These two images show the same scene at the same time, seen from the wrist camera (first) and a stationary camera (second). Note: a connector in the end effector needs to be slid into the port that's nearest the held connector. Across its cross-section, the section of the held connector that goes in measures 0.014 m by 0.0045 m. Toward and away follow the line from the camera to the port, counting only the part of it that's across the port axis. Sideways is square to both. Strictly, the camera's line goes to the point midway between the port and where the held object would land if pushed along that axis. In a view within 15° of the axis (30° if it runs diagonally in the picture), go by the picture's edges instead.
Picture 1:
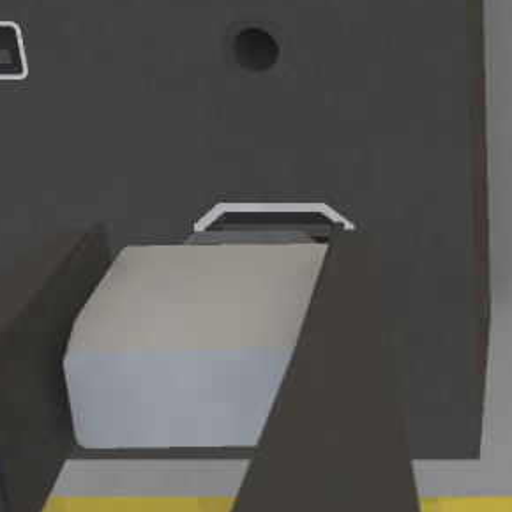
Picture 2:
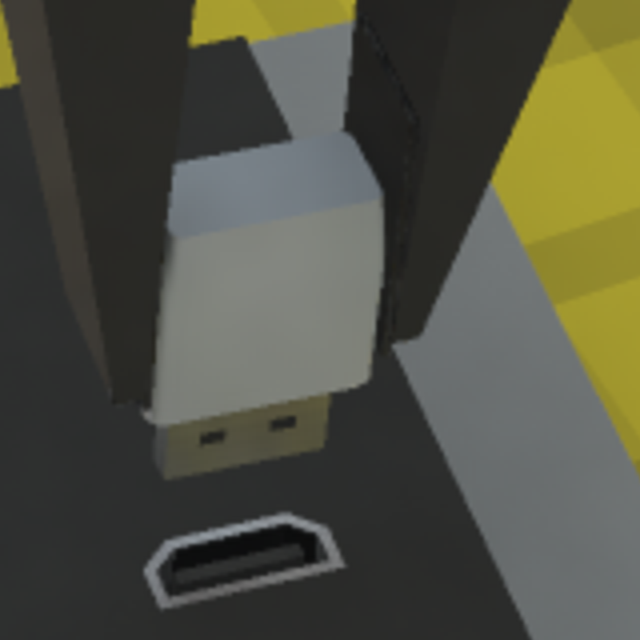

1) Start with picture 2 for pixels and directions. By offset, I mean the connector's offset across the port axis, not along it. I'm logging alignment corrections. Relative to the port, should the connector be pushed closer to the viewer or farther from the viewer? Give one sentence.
It should be pushed closer to the viewer.
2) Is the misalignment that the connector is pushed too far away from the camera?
Yes
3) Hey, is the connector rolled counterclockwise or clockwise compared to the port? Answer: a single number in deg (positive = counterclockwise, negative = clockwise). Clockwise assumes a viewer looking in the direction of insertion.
0
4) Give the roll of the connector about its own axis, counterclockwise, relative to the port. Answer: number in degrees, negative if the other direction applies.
0
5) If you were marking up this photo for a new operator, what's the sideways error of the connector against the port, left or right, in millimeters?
Left, 1.3 mm
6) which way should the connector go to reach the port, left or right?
right
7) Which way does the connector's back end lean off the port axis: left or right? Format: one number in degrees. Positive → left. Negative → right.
0
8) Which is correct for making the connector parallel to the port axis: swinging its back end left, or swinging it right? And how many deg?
0 degrees
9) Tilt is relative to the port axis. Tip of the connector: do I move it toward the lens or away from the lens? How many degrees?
Away from the lens, 4°
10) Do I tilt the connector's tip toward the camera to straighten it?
No.
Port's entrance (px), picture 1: [274, 233]
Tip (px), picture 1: [250, 252]
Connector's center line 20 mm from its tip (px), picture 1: [211, 342]
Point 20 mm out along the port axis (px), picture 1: [236, 326]
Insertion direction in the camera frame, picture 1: [0.00, -0.48, 0.88]
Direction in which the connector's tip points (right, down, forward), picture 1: [-0.03, -0.42, 0.91]
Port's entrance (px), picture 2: [239, 557]
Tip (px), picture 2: [234, 447]
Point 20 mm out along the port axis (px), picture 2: [255, 404]
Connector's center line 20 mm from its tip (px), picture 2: [252, 275]
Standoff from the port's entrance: 11.0 mm
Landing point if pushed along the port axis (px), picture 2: [226, 530]
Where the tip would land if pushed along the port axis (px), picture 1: [270, 205]
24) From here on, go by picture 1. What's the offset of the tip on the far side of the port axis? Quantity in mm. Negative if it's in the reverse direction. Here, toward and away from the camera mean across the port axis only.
-2.8
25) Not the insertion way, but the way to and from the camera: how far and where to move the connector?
2.8 mm farther from the camera
